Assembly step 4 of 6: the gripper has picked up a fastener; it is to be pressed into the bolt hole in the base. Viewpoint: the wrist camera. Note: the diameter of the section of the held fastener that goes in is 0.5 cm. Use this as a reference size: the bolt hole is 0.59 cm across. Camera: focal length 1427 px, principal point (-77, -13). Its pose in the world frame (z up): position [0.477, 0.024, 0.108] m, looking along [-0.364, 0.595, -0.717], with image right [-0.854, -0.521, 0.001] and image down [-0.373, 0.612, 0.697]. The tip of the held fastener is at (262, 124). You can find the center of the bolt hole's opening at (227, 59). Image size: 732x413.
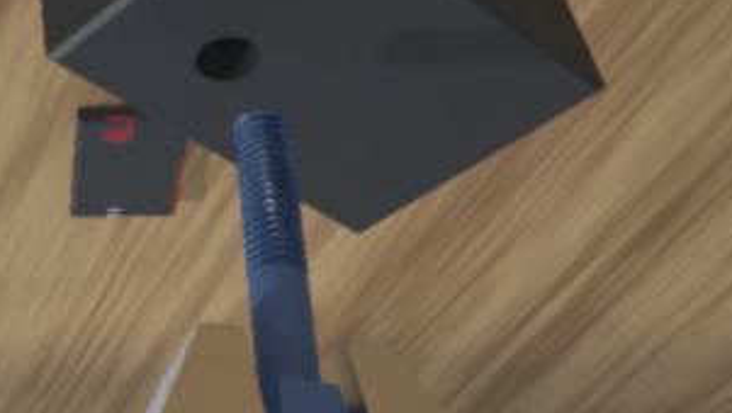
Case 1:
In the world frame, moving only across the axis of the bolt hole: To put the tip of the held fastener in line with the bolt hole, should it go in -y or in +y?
+y
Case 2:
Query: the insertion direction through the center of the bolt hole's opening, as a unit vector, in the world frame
[0.00, 0.00, -1.00]
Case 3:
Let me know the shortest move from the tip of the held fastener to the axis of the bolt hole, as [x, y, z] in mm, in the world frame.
[1.5, 0.9, 0.0]
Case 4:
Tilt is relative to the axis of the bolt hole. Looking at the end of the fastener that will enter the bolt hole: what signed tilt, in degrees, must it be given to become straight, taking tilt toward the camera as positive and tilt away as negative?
-5°
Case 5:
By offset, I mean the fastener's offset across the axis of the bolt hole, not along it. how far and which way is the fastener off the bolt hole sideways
2 mm right
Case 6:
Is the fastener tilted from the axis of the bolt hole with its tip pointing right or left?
Right
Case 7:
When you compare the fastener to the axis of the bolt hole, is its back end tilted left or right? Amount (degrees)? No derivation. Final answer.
Left, 5°
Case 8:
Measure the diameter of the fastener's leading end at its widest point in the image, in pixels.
57 px
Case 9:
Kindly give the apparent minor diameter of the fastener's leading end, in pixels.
31 px
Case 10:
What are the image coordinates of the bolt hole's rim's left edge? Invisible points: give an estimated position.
(195, 65)
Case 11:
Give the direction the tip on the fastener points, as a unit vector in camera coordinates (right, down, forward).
[0.07, -0.77, 0.64]
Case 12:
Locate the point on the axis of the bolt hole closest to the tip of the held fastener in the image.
(241, 124)
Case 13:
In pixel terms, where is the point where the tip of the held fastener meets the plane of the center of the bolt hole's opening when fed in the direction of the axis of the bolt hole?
(247, 59)
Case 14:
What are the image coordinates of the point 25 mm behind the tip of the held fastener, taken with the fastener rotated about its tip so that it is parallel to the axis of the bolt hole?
(319, 382)
